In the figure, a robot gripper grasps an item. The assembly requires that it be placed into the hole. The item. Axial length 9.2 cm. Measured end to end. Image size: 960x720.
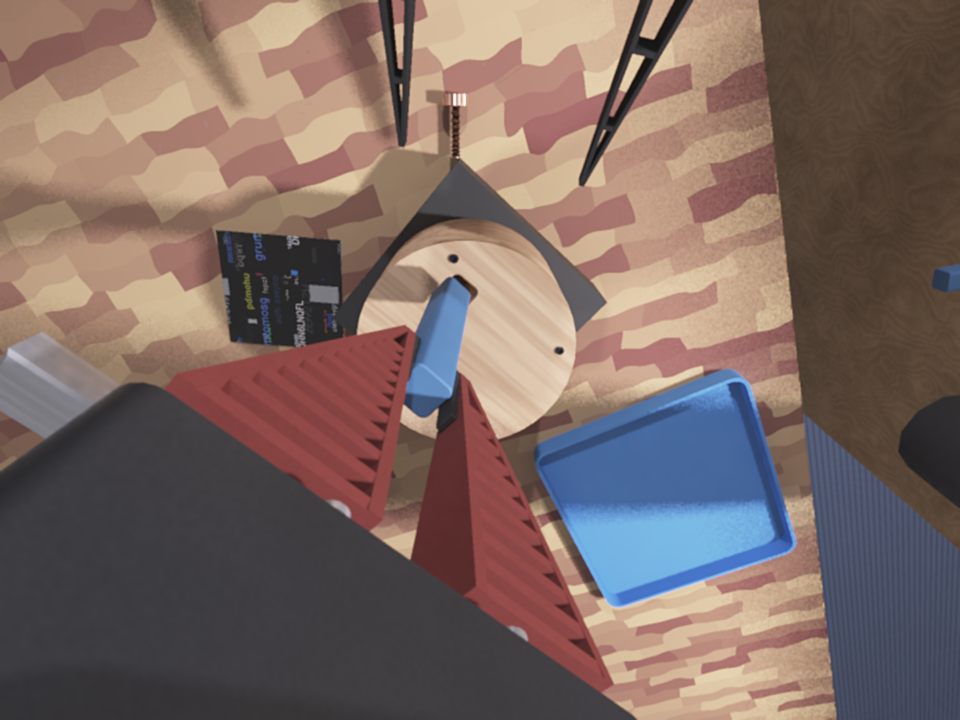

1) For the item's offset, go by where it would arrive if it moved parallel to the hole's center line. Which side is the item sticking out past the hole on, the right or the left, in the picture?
left
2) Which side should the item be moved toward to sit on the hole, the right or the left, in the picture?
right
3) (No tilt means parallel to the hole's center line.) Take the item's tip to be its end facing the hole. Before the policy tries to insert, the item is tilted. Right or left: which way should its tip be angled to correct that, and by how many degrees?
Left, 2 degrees
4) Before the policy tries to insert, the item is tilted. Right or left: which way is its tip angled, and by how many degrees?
Right, 2 degrees
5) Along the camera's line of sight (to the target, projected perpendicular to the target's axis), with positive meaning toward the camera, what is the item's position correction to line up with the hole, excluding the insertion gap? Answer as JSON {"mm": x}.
{"mm": -2}
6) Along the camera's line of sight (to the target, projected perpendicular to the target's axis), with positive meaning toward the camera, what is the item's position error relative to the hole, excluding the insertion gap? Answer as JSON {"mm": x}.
{"mm": 2}
